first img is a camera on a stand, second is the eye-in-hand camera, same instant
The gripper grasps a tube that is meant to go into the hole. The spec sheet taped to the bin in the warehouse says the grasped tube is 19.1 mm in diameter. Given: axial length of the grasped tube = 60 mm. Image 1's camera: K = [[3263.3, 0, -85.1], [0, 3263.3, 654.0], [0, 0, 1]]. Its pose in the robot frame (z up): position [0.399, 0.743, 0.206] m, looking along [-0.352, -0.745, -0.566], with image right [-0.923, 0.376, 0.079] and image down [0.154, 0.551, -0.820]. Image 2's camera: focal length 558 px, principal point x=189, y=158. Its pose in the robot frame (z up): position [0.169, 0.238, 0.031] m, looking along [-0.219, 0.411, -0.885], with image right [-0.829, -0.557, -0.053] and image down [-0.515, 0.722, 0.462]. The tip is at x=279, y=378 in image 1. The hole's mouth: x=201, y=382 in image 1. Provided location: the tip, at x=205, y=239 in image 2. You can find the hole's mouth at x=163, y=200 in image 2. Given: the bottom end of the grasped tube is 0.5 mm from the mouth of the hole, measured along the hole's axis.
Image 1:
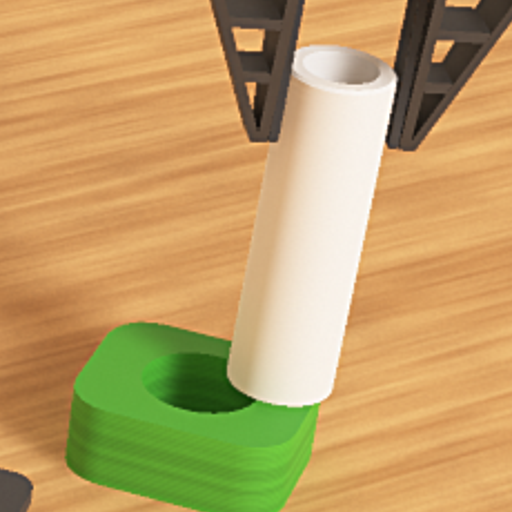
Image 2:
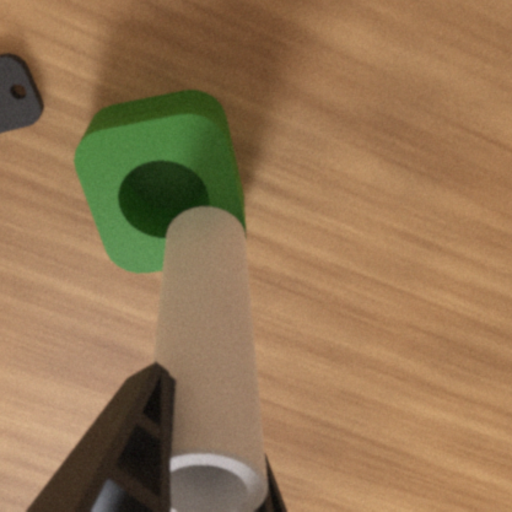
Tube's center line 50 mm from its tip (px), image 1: x=330, y=124
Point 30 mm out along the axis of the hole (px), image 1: x=223, y=232
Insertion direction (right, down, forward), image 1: [-0.08, 0.82, 0.57]
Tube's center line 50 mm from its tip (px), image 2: x=203, y=426
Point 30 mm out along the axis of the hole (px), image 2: x=148, y=285
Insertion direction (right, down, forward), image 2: [0.05, -0.46, 0.89]
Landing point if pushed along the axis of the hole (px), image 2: x=205, y=238
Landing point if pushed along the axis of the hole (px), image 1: x=279, y=380
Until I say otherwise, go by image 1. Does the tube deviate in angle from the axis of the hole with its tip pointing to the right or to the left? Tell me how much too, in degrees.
Left, 2 deg
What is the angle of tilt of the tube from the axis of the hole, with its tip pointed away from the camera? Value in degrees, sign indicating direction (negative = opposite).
0
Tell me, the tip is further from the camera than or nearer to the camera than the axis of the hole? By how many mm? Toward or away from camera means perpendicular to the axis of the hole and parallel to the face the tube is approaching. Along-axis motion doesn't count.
Further, 4.8 mm
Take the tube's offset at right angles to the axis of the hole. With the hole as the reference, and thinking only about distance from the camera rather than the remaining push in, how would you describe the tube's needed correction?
Closer to the camera
